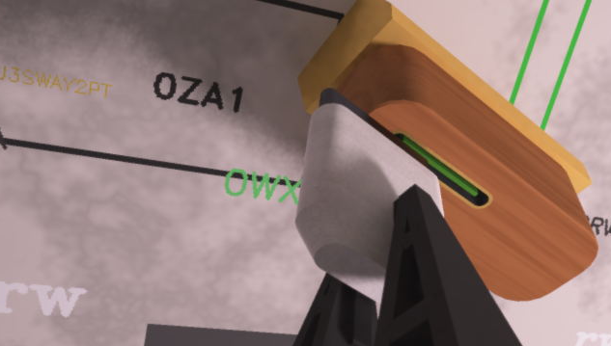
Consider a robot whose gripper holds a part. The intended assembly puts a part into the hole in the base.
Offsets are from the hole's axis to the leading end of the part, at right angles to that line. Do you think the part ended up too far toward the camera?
Yes
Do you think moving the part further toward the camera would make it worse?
Yes
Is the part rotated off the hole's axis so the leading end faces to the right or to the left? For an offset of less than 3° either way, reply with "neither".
neither
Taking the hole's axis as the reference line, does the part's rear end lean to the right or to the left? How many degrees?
1° right
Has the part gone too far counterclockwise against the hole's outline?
No
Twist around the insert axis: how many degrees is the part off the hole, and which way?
2°, clockwise
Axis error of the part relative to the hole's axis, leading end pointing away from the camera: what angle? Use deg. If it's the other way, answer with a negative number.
-1
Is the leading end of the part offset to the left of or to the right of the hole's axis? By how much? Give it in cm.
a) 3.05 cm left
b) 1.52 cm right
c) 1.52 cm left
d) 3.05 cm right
c
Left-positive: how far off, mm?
15.2 mm
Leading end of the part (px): (376, 130)
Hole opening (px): (440, 171)
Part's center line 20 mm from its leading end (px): (377, 185)
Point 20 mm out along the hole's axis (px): (448, 224)
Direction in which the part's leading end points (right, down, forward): [-0.02, -0.58, 0.82]
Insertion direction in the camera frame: [-0.01, -0.56, 0.83]
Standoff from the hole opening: 0.29 cm
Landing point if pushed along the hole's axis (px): (376, 124)
